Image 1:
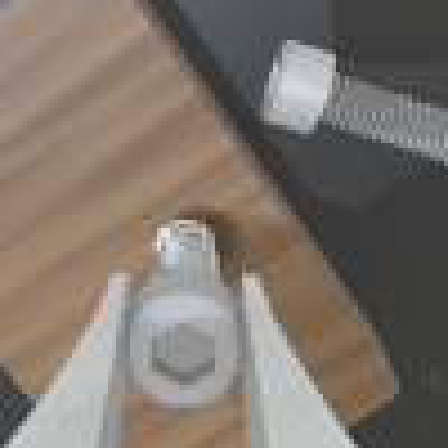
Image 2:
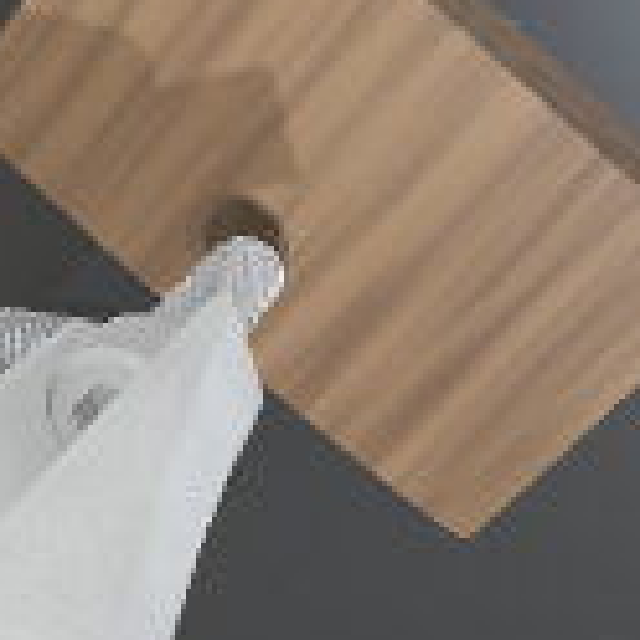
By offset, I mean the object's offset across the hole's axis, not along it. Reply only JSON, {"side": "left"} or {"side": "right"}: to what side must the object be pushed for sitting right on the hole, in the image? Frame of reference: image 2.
{"side": "left"}

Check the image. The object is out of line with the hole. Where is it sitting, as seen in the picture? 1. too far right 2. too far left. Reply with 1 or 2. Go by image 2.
1

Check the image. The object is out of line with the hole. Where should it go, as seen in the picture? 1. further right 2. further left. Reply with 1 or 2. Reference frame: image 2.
2

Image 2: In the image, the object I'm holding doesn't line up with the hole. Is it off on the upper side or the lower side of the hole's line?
lower

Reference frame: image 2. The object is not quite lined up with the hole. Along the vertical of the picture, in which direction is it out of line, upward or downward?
Downward
